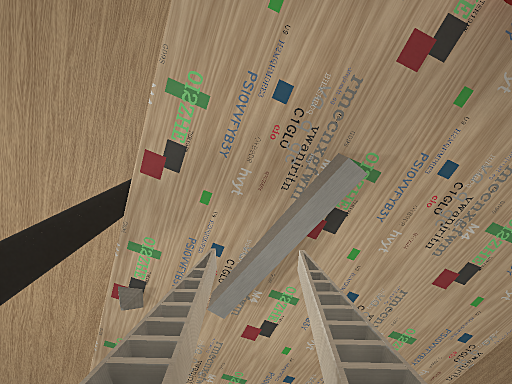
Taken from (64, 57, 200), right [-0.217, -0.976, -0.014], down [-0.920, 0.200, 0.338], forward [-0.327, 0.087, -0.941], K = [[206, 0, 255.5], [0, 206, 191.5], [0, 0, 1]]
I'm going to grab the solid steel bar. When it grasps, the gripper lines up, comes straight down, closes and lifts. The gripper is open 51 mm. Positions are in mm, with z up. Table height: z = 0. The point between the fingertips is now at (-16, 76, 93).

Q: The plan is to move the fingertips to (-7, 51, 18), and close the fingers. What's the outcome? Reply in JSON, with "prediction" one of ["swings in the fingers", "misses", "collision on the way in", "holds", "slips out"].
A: {"prediction": "collision on the way in"}
